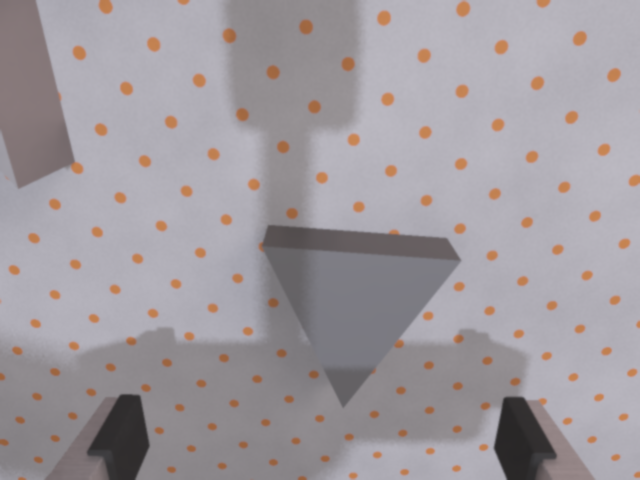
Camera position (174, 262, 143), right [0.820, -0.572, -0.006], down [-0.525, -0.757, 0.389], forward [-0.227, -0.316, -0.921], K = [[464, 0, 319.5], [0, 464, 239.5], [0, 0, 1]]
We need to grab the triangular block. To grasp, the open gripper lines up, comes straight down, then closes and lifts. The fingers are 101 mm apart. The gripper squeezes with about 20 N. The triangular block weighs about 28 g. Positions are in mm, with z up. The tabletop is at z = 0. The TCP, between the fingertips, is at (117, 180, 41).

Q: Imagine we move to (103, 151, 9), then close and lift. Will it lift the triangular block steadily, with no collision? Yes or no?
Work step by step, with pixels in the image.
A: Open fingertips: (202, 422) and (470, 424)
Their height above the table: 9 mm
Way in: clear.
Between the pads: nothing. They close 7 mm to the side of it.
Answer: No

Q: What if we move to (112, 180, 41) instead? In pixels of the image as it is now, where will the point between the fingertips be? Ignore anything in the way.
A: (308, 428)
